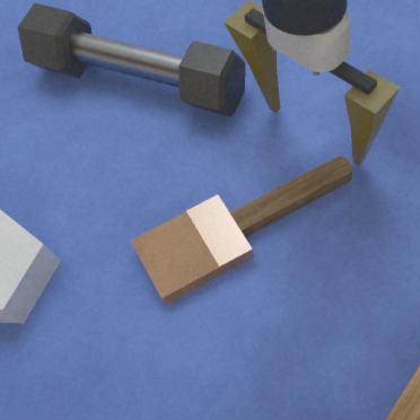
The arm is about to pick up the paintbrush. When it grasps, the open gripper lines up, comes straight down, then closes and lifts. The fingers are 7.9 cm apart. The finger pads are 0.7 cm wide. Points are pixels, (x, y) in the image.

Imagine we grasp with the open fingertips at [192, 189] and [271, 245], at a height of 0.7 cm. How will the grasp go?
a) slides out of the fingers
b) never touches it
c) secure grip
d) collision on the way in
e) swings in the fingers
c
